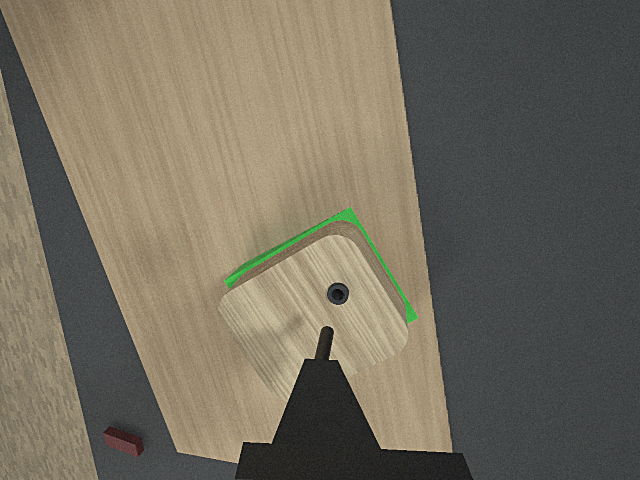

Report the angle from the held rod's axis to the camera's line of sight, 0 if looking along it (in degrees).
36°

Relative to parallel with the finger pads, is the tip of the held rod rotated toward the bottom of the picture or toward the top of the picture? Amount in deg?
up, 9°

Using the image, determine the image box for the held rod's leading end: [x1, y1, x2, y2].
[320, 326, 334, 337]

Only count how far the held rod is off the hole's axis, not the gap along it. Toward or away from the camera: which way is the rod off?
Away from the camera

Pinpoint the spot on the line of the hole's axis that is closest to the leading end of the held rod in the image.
(329, 327)

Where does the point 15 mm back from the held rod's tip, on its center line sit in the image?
(322, 355)

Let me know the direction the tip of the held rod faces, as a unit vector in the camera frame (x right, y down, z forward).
[0.14, -0.41, 0.90]

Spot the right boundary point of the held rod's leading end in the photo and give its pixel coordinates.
(333, 333)

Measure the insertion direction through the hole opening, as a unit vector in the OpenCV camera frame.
[0.13, -0.26, 0.96]

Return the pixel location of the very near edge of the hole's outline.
(339, 289)

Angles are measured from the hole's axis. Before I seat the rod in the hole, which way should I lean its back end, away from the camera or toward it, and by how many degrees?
Toward the camera, by 9 degrees.

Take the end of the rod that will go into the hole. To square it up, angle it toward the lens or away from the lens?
Away from the lens

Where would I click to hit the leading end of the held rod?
(327, 331)

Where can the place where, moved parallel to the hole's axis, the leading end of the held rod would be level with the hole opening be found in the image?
(336, 298)

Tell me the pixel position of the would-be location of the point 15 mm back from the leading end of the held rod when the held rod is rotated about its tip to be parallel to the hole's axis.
(322, 350)

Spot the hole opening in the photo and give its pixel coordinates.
(337, 295)

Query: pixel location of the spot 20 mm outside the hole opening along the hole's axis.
(333, 312)

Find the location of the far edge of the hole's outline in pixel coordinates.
(336, 300)

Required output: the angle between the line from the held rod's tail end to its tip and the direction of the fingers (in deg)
12°

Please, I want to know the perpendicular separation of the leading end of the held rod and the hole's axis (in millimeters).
2 mm
